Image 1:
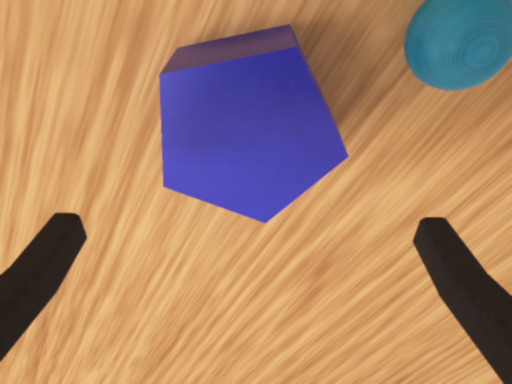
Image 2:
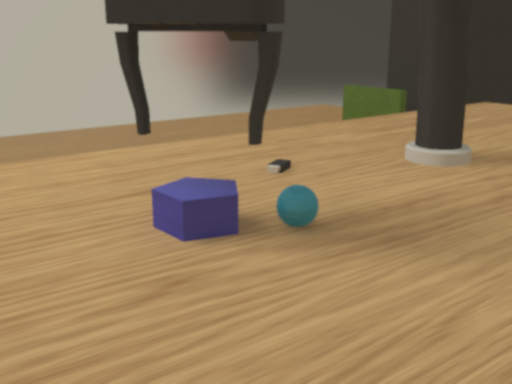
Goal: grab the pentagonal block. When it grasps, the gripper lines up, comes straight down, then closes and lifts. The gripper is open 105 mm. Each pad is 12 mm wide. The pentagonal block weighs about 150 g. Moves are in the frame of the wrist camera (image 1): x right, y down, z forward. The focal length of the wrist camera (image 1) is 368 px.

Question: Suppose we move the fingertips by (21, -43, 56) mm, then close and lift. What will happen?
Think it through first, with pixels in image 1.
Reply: Open fingertips: (184, 123) and (407, 126)
Their height above the table: 12 mm
Way in: a finger hits the pentagonal block at (161, 136).
Answer: A finger hits the pentagonal block on the way in.

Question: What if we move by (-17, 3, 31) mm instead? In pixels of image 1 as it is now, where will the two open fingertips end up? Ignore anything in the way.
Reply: (77, 228) and (339, 231)
